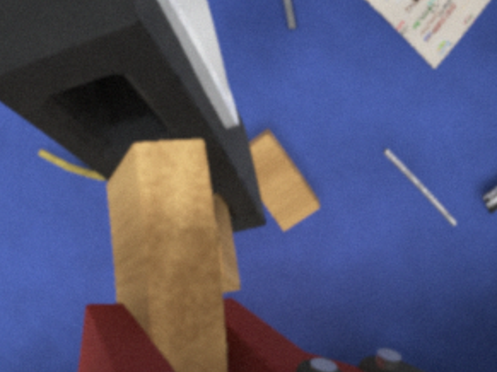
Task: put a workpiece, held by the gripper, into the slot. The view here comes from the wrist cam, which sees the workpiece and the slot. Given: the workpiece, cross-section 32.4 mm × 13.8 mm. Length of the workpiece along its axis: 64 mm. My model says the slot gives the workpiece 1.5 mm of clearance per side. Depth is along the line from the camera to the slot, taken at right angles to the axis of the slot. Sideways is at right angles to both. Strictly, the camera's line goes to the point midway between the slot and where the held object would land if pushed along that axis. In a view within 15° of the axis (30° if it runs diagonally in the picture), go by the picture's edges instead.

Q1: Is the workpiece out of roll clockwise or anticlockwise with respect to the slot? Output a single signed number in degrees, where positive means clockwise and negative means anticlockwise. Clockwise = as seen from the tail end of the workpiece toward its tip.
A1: +30
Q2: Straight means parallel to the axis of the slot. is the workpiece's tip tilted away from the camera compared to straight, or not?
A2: no
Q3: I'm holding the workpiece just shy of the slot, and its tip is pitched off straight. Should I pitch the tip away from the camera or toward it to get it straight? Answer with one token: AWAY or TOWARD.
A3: AWAY
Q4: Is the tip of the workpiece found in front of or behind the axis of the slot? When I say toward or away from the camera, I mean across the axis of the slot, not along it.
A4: In front
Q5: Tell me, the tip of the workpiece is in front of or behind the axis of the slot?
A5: In front
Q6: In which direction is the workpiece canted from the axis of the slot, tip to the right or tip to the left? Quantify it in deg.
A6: 2° right
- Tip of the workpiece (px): (150, 164)
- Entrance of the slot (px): (114, 121)
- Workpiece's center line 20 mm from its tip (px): (161, 263)
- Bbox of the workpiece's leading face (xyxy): [105, 138, 205, 185]
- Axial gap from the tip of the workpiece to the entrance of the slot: 13.9 mm
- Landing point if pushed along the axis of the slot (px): (139, 104)
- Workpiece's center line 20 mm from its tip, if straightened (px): (165, 260)
